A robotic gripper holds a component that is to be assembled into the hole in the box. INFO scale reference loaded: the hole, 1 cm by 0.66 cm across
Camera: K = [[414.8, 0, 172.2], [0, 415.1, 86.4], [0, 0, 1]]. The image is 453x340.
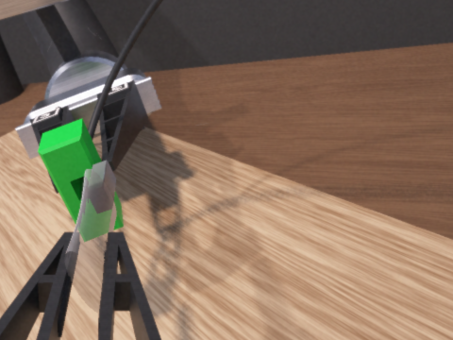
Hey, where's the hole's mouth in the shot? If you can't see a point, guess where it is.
(82, 188)

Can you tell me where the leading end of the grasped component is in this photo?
(104, 170)

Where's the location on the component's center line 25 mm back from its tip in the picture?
(98, 209)

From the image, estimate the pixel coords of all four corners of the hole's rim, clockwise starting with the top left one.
(69, 181), (85, 175), (95, 195), (79, 201)

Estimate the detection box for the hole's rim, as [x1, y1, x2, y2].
[69, 175, 95, 201]

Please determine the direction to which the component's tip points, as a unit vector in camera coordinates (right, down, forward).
[-0.07, -0.34, 0.94]

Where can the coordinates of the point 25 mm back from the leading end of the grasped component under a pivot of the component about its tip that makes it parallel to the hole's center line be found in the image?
(106, 207)

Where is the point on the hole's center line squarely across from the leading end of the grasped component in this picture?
(82, 190)

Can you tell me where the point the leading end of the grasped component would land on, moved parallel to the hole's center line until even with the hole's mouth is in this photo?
(104, 169)

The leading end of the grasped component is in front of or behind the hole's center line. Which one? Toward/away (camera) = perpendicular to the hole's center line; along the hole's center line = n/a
in front

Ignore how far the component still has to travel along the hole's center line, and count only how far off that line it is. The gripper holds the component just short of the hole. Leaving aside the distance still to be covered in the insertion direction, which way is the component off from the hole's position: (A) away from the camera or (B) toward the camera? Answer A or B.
B

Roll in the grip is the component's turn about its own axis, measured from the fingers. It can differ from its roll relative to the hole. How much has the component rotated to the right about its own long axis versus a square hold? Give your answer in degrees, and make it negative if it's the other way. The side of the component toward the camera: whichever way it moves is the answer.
-23.2

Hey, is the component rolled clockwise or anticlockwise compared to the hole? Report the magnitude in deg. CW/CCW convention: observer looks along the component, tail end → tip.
anticlockwise, 1.6°

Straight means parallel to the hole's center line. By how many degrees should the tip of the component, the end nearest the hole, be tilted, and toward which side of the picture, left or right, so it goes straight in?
6.1° to the left

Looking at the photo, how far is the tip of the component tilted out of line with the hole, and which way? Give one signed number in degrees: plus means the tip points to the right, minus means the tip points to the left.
6.1°

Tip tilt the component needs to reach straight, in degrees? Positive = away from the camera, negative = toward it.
+2.0°

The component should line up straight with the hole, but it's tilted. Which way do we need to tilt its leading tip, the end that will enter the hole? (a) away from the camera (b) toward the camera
a
